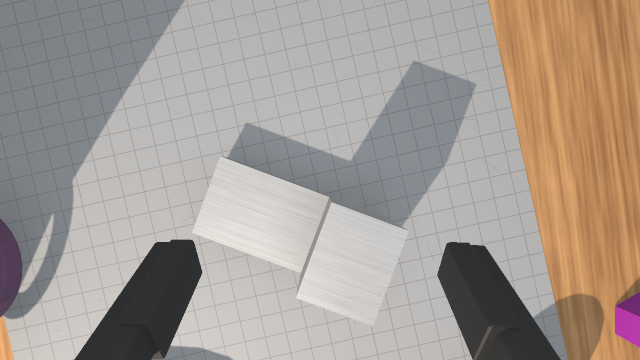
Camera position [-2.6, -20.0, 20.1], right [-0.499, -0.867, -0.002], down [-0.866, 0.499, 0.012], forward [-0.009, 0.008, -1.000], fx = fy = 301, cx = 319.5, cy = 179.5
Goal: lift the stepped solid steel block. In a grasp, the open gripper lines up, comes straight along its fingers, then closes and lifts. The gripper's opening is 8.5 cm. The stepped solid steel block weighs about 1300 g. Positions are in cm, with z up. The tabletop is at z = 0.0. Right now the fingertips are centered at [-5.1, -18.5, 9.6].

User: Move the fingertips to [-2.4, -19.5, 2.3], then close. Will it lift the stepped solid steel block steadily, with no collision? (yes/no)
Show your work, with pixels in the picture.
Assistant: Open fingertips: [238, 176] and [382, 177]
Their height above the table: 2.3 cm
Way in: a finger hits the stepped solid steel block at [396, 229].
Answer: no

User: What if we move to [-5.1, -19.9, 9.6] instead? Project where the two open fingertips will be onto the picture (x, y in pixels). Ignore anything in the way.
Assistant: [233, 236] and [475, 239]

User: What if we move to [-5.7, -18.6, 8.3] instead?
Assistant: [219, 261] and [436, 263]

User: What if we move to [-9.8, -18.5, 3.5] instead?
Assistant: [286, 301] and [439, 303]
